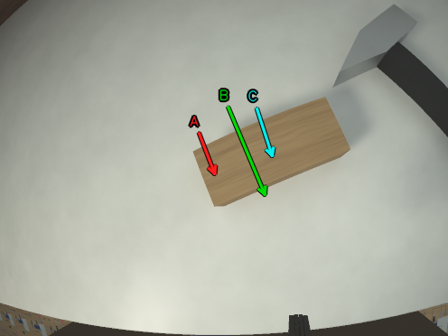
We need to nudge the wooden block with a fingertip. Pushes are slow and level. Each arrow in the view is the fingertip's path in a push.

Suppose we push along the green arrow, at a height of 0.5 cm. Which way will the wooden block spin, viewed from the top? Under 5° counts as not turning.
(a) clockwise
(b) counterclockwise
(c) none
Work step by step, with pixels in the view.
The push goes from (228, 107) to (264, 194).
In the view, it goes mostly down.
The center of mass is at (271, 152).
The push's line passes left of the center of mass.
Pushing down, left of the center of mass, turns it counterclockwise.
Answer: b
